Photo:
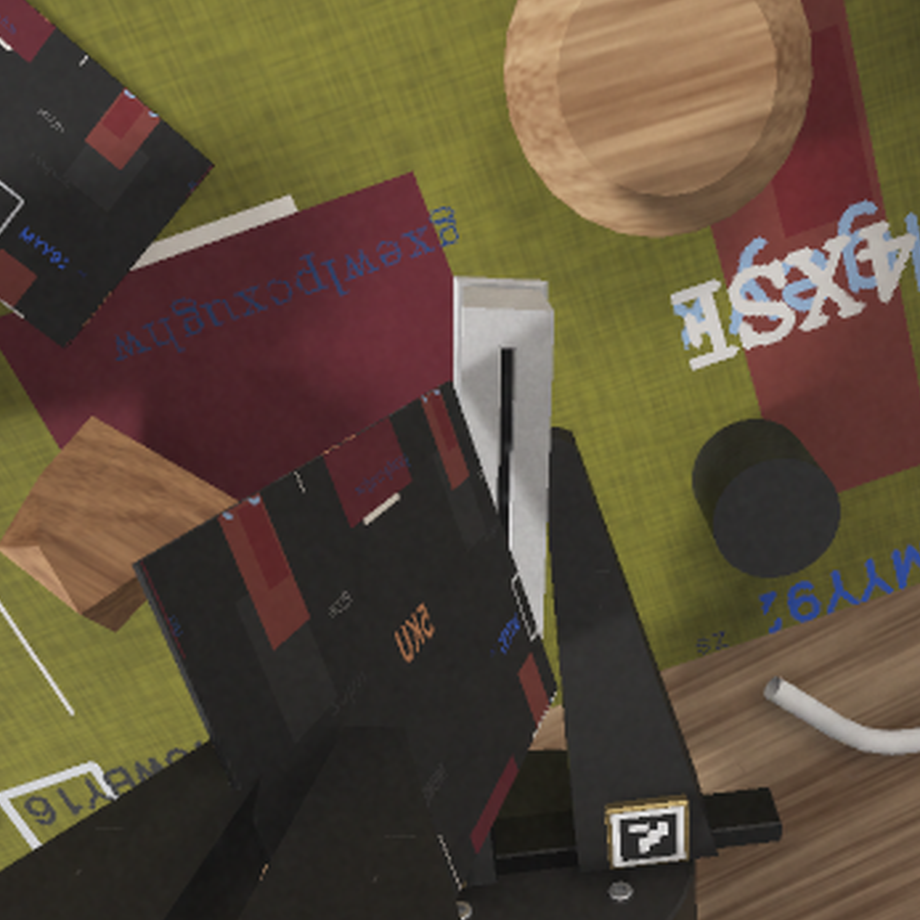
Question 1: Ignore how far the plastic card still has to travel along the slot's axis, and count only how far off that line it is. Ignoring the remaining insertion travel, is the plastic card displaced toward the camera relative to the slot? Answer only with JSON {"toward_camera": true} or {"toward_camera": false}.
{"toward_camera": false}
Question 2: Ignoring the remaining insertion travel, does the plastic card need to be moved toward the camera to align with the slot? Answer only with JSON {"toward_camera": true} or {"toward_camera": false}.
{"toward_camera": true}
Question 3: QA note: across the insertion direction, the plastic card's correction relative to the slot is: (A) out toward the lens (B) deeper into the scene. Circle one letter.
A
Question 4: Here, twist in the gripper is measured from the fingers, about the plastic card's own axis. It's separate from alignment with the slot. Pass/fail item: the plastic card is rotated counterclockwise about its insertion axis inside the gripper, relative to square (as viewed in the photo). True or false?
True
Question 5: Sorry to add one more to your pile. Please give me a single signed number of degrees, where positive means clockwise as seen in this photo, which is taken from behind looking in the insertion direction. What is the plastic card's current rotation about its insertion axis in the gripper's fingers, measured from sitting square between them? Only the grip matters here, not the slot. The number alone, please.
-20
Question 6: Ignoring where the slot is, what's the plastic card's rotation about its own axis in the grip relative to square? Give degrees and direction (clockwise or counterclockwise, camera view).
20° counterclockwise
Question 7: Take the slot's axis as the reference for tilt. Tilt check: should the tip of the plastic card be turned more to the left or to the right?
left
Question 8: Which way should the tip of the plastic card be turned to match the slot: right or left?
Left
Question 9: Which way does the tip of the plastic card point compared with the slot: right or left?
Right
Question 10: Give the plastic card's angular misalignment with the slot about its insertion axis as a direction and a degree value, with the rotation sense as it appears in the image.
anticlockwise 20 deg
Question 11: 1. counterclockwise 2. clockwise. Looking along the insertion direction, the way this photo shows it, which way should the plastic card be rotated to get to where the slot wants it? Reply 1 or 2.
2
